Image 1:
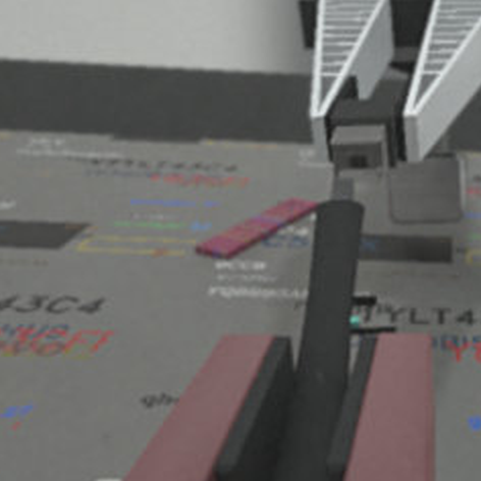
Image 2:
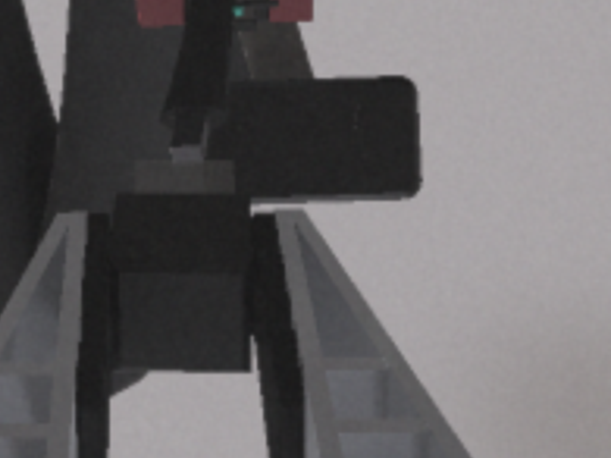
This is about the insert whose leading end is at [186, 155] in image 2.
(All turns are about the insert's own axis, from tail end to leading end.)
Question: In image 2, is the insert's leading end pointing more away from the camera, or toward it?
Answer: toward
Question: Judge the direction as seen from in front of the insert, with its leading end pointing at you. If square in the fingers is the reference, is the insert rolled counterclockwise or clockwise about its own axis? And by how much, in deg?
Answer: counterclockwise, 5°
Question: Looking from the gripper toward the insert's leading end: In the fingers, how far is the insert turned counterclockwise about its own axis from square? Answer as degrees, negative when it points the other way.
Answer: -5
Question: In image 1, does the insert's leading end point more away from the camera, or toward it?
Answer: away
